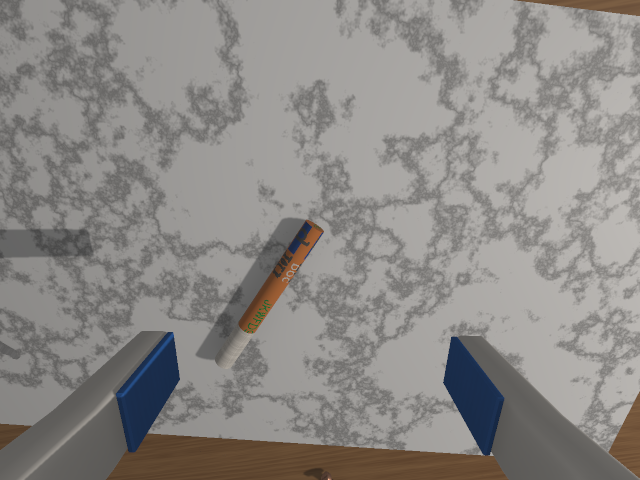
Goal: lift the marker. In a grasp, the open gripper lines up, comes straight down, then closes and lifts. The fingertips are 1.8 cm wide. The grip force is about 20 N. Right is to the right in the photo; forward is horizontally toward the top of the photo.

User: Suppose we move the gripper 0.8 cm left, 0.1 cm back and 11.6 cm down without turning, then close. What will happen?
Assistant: The fingers miss it, and close on air.
